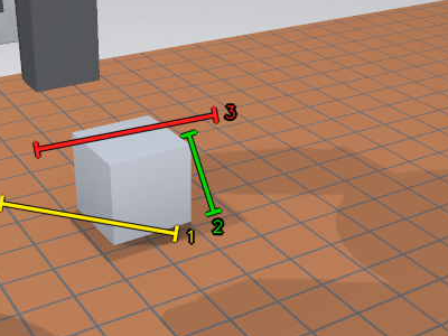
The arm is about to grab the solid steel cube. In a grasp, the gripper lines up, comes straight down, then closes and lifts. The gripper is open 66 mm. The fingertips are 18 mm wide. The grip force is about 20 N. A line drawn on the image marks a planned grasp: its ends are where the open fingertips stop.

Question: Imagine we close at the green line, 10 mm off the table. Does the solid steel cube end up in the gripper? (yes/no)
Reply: no
